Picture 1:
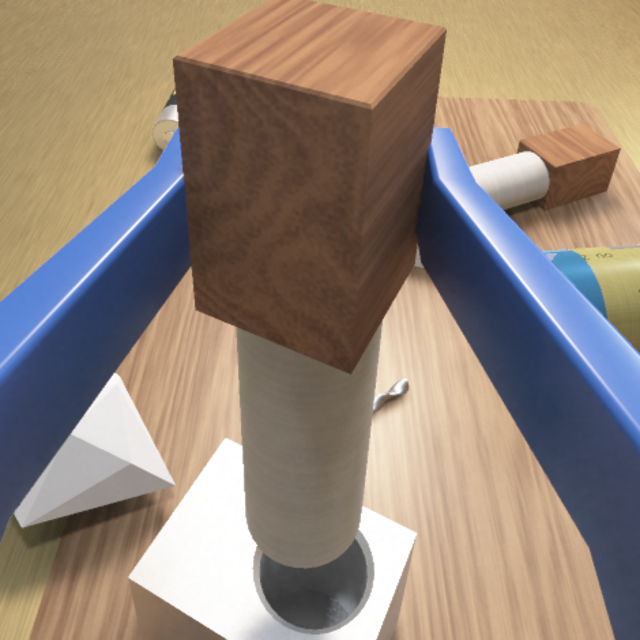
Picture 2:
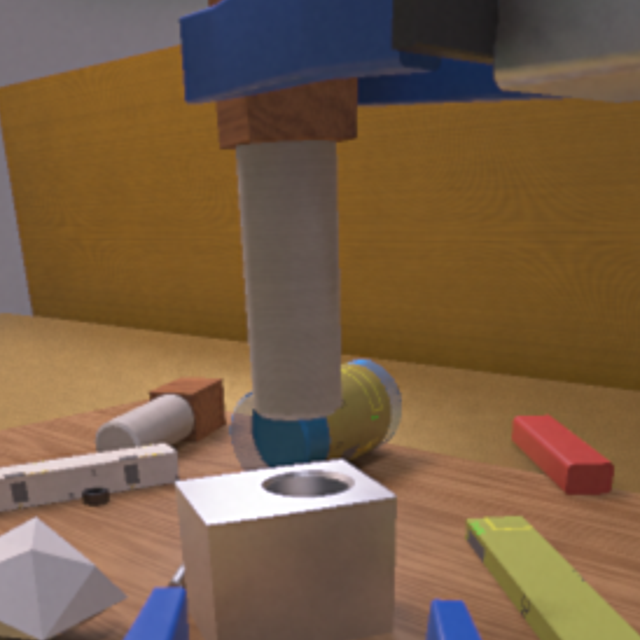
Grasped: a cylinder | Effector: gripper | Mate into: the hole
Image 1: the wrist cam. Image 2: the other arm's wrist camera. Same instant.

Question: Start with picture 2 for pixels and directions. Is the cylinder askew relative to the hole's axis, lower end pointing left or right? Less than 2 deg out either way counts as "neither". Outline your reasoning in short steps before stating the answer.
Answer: Lower end at [298, 411]
50 mm back along its center line: [290, 248]
If it were straight, that would be at [292, 248]
The difference has a component of 2.2 px left
At about 3.21 px/mm, that's 2.2 / 3.21 = 0.7 mm
Its tail end leans asin(0.7 / 50) = 1° that way, so its lower end points right
Final answer: neither
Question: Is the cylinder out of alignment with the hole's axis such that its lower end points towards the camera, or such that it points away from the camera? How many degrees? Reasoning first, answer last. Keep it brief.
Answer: If it were straight, the cylinder would be seen about 78° from end-on
It's seen about 78° from end-on
Its tail end leans 78 - 78 = 0°
Final answer: 0 deg
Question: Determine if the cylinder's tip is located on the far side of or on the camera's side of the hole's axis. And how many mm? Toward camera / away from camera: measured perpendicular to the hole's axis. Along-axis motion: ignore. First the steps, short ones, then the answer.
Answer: Picture 2: lower end at [298, 411], hole at [307, 483]
Picture 1: lower end at [303, 512], hole at [313, 565]
Let g be the gap along the axis, d the offset away from picture 2's camera, and s the offset to the right in picture 2
s ≈ -2.6 mm
In picture 2 it looks 24.2 mm out along the axis: 0.96 g + 0.3 d = 24.2
In picture 1 it looks -3.6 mm across the axis (right is positive): 0.67 d + 0.74 s = -3.6
Solving: g = 26.0 mm, d = -2.5 mm
Final answer: camera's side, 2.5 mm
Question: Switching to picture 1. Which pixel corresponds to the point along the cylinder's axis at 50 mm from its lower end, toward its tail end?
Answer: [307, 382]
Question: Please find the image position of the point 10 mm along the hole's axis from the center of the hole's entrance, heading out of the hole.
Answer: [314, 546]
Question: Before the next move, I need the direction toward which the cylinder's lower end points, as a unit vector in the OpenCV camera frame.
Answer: [-0.02, 0.84, 0.53]
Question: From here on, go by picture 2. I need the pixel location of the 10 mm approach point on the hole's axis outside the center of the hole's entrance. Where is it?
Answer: [306, 455]
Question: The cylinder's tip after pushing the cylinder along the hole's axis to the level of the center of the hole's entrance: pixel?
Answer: [300, 485]
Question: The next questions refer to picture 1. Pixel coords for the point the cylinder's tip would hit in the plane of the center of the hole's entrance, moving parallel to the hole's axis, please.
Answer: [300, 564]
